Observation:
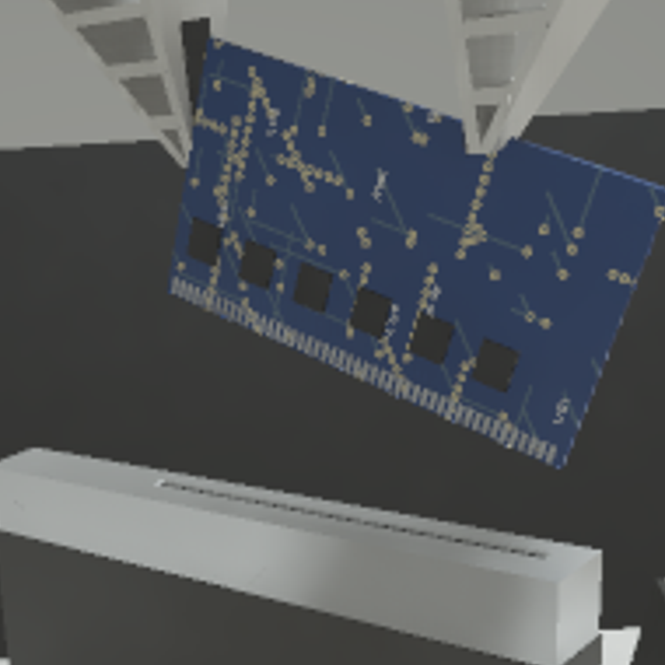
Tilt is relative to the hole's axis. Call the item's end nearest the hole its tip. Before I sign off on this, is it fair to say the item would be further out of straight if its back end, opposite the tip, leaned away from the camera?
No
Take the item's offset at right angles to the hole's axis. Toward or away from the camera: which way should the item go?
Toward the camera
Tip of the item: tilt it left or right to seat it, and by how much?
Right by 16°
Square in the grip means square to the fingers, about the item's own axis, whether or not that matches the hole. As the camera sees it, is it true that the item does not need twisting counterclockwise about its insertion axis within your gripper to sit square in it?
Yes
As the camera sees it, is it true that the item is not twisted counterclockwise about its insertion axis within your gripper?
No
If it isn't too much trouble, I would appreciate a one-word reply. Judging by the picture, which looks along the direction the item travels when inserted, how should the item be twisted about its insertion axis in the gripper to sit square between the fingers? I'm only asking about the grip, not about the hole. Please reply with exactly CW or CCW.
CW
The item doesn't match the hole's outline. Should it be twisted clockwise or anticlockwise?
clockwise
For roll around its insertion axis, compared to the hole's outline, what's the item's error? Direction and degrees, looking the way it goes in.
Counterclockwise 4°
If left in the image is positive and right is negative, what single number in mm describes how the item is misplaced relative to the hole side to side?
-5.5 mm
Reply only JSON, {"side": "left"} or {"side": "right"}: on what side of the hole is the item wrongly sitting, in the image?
{"side": "right"}
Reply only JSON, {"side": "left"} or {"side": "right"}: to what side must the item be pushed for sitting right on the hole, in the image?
{"side": "left"}
